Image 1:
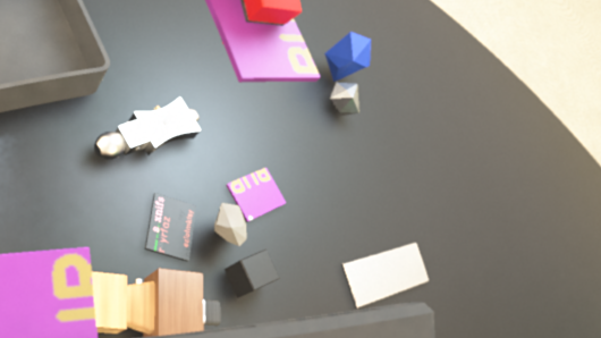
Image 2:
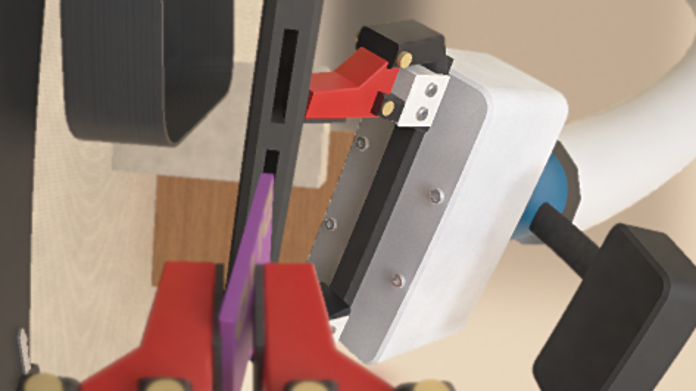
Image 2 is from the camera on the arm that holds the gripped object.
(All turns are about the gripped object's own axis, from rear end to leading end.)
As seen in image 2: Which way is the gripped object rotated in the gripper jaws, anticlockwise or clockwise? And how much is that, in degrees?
Anticlockwise, 0.6°
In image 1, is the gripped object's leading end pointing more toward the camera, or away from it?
Toward
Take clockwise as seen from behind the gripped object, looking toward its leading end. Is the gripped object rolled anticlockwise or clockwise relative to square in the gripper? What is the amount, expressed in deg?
Anticlockwise, 0.6°
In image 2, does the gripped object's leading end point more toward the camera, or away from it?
Away
